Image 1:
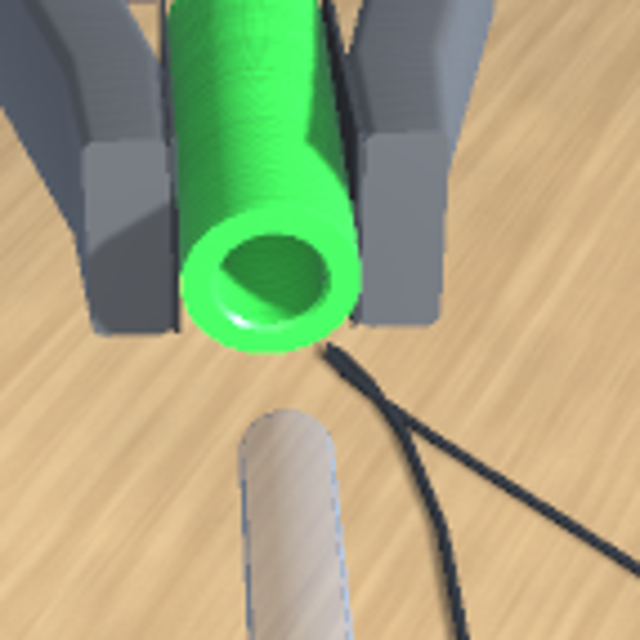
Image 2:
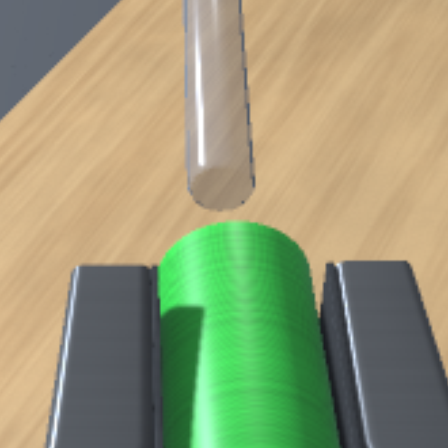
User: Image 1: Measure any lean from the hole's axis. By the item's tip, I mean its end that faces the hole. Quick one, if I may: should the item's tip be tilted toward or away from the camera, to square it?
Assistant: Toward

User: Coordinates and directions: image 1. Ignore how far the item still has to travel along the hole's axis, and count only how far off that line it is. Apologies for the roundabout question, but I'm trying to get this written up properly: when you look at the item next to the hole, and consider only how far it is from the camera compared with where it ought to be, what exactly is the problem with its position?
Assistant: It's too far from the camera

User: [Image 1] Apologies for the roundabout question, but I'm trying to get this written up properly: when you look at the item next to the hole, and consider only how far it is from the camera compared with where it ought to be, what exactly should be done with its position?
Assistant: Move it closer to the camera
